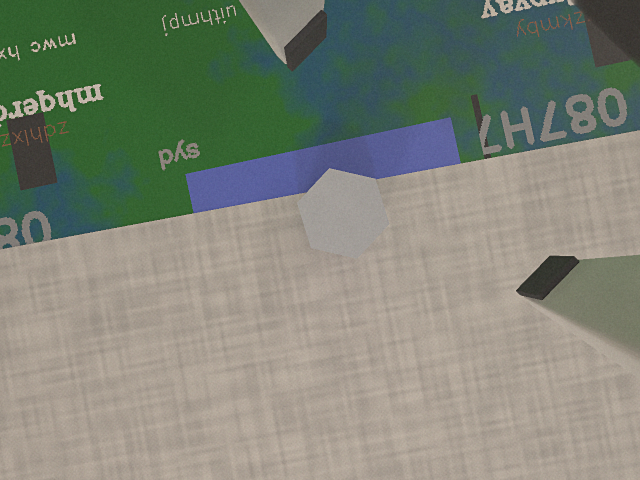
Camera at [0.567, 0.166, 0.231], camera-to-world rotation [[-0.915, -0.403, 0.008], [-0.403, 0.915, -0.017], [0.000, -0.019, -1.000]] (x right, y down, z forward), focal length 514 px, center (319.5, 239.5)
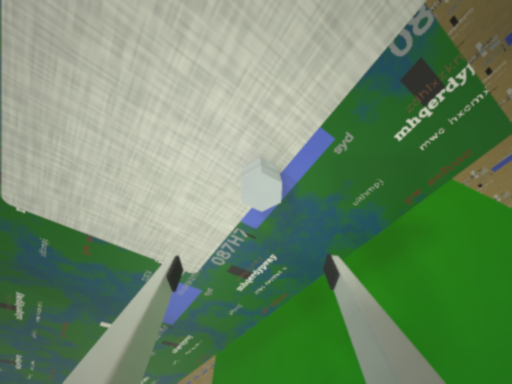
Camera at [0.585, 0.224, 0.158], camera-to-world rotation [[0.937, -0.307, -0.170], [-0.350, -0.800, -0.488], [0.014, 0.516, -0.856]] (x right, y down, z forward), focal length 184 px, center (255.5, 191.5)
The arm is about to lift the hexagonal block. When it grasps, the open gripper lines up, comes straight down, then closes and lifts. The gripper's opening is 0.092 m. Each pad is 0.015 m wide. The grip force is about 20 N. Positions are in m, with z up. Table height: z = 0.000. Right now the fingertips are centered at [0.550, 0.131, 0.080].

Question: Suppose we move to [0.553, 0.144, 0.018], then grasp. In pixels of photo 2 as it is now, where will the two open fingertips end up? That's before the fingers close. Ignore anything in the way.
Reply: [199, 194] and [302, 194]

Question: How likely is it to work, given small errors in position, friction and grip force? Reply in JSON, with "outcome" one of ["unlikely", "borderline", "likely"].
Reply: {"outcome": "likely"}

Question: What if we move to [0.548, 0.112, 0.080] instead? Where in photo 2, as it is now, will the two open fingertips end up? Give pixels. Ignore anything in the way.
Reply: [194, 279] and [326, 278]

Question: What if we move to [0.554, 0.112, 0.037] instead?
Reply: [213, 233] and [317, 232]

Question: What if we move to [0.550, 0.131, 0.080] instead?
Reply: [181, 262] and [324, 261]

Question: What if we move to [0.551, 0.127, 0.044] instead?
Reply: [199, 228] and [312, 227]
